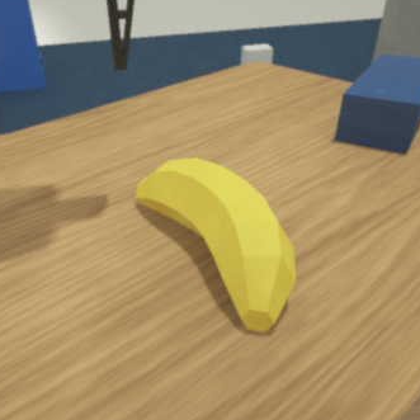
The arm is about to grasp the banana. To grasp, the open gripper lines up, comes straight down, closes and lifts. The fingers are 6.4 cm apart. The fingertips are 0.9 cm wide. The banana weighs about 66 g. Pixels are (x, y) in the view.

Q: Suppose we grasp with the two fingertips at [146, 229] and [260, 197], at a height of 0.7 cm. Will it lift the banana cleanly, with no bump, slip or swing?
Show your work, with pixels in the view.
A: Way in: clear.
The fingers overlap it by 2.3 cm from their tips.
Width at the pads: 3.7 cm
Once gripped, the pads press on it about 10° from head-on.
Weight: about 66 g
Center of mass: [217, 217], 1.5 cm horizontally from the middle of where it's gripped
The pads can hold that.
Answer: Yes
